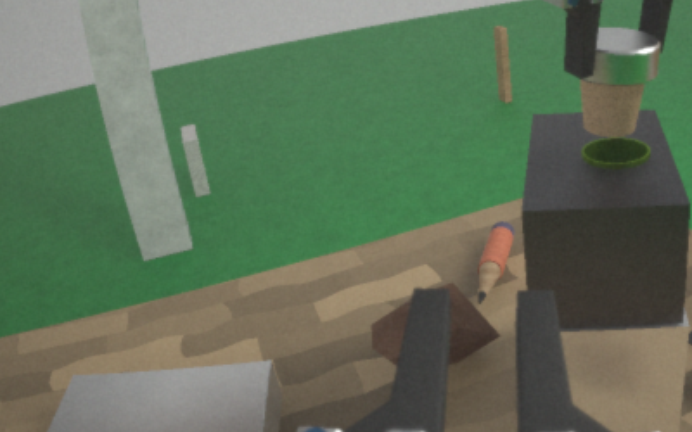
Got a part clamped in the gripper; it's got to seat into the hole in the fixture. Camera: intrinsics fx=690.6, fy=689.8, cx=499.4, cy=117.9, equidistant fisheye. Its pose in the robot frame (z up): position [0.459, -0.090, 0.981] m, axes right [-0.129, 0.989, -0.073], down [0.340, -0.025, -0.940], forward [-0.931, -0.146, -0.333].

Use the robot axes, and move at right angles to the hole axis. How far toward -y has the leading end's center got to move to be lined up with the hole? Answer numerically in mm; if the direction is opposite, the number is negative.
-2.9

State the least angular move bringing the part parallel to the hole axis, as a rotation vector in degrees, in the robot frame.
[5, -2, 0]

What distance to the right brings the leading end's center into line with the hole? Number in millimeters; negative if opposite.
+2.9

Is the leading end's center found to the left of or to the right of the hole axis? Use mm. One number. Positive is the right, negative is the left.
-2.9

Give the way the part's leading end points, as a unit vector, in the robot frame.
[-0.04, -0.08, -1.00]

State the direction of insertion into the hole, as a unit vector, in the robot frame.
[0.00, 0.00, -1.00]

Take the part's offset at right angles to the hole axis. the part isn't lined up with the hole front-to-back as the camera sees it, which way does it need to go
forward, toward the camera

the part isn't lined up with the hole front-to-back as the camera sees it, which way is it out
back, away from the camera
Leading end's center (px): x=609, y=126
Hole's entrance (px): x=616, y=150
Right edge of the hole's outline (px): x=647, y=149
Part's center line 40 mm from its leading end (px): x=614, y=43
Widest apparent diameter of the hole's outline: 63 px
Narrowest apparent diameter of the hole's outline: 24 px
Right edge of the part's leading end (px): x=634, y=128
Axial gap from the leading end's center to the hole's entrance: 10.4 mm
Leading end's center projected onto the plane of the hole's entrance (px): x=609, y=147
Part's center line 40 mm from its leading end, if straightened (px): x=607, y=42
